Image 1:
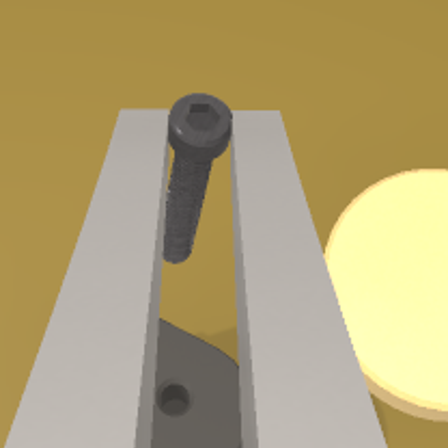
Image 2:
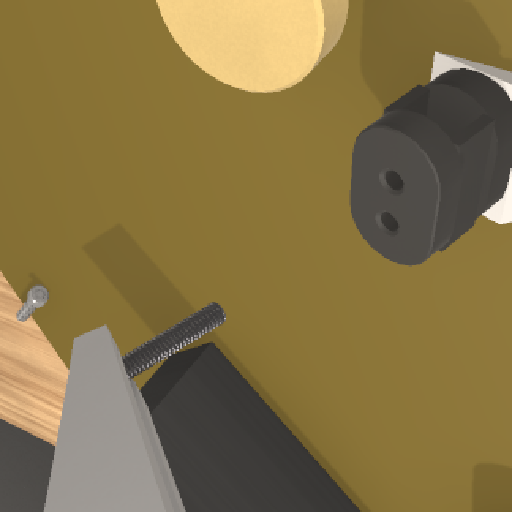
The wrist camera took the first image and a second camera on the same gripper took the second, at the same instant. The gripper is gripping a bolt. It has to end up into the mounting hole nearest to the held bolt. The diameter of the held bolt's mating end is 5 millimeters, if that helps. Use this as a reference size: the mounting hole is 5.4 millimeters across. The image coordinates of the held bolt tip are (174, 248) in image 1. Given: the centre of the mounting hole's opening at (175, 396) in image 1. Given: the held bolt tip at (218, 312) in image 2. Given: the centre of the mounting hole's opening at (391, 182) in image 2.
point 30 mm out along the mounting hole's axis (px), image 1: (173, 321)
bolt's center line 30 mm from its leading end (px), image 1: (199, 128)
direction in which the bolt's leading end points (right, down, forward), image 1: [-0.12, 0.68, 0.72]
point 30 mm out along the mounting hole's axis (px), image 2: (299, 251)
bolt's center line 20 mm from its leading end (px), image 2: (142, 358)
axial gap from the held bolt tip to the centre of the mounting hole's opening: 54.5 mm
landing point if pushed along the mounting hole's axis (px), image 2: (393, 180)
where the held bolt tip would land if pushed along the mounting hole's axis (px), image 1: (177, 401)
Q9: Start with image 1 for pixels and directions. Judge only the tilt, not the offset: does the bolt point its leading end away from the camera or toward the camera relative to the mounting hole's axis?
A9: away
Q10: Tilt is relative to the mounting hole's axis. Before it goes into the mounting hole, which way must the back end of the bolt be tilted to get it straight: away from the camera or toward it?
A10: The back end must be tilted 1.6° away from the camera.
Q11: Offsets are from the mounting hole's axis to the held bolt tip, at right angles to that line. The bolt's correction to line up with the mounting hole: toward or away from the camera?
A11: Away
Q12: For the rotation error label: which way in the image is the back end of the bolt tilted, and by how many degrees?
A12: Right, 6.4°
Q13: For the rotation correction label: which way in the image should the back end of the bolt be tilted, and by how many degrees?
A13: Left, 6.4°
